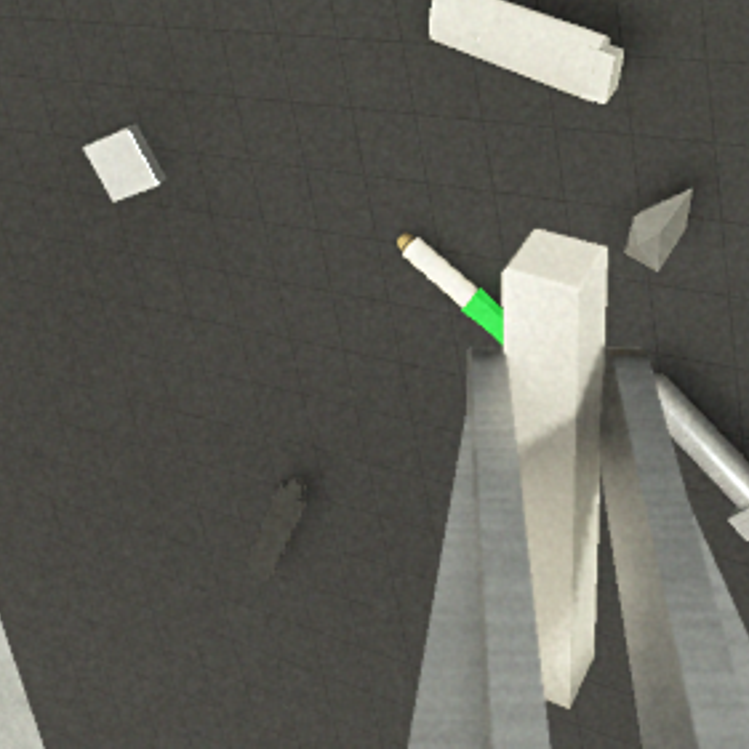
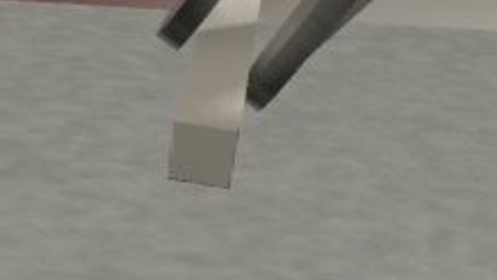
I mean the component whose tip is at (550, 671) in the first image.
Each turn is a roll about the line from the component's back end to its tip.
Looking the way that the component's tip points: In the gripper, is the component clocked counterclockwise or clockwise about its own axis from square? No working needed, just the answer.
clockwise
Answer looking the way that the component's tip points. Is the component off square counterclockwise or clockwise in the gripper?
clockwise
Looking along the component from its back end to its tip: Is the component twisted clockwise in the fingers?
yes
